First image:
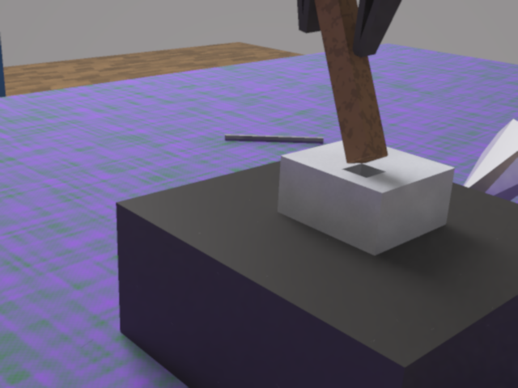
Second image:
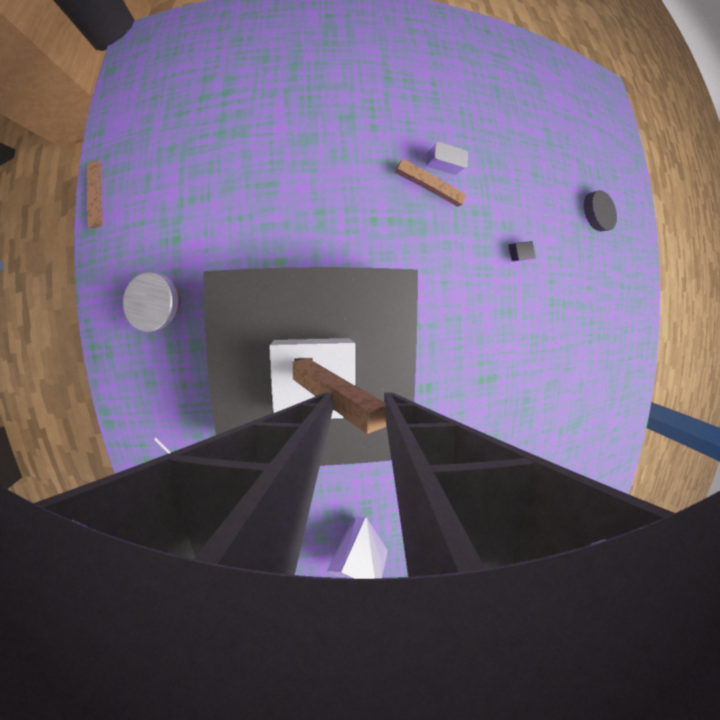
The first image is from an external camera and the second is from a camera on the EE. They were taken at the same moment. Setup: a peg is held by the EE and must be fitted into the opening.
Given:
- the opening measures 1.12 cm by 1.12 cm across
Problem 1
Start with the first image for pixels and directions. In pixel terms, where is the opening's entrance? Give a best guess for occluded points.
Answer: (364, 170)
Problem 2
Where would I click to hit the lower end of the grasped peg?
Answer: (367, 160)
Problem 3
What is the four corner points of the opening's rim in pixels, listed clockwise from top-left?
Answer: (341, 169), (361, 163), (386, 171), (366, 177)
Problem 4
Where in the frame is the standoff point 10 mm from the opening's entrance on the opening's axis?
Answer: (366, 143)
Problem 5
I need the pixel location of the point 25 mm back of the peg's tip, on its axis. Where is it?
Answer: (353, 91)
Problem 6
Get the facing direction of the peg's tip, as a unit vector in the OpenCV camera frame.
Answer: [0.18, 0.98, -0.12]
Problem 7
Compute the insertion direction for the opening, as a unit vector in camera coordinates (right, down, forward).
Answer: [-0.05, 0.93, 0.36]
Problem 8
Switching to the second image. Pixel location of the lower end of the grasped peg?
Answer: (300, 368)
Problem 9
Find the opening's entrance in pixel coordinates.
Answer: (303, 367)
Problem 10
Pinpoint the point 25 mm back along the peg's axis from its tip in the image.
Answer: (325, 385)
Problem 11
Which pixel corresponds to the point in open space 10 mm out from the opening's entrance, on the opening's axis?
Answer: (303, 371)
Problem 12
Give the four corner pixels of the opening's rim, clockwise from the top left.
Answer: (292, 357), (313, 357), (313, 377), (293, 377)
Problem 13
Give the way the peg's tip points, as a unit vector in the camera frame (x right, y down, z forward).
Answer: [-0.63, -0.30, 0.72]
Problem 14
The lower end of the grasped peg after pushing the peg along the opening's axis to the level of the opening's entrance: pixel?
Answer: (300, 367)
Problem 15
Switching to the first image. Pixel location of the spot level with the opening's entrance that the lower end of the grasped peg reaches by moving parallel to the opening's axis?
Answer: (366, 171)
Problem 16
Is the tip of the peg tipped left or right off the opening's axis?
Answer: Right
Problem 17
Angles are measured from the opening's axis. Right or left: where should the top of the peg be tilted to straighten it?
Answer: right
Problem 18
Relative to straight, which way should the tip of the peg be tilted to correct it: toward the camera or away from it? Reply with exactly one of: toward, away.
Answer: away
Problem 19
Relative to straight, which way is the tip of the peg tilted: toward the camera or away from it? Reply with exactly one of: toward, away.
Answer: toward
